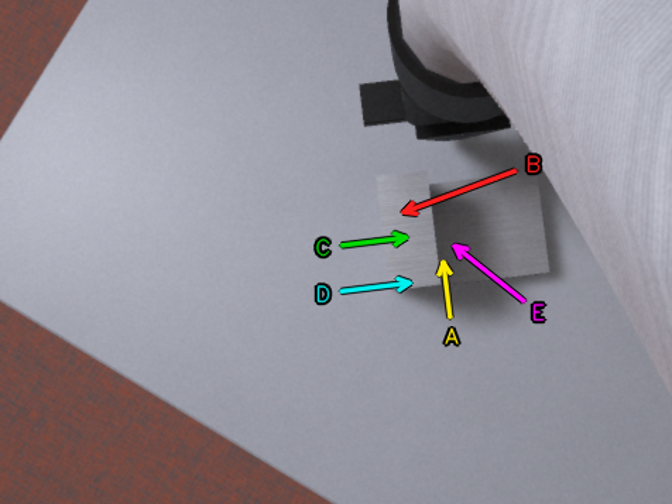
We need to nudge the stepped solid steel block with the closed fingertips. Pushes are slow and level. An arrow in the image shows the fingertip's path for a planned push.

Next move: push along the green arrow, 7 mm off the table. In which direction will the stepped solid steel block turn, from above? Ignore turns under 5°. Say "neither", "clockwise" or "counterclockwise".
neither
